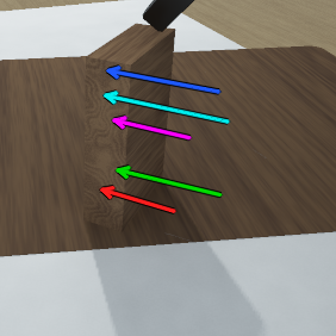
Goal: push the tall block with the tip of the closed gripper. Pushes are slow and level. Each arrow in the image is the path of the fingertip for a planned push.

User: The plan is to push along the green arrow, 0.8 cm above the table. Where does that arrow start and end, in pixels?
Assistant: From (220, 194) to (118, 170)

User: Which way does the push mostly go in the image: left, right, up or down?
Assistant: left

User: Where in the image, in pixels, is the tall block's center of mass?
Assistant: (129, 125)

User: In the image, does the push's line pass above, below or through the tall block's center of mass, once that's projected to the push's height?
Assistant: Above it

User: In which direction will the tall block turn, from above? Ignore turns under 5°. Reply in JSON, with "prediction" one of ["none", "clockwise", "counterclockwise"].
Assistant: {"prediction": "counterclockwise"}
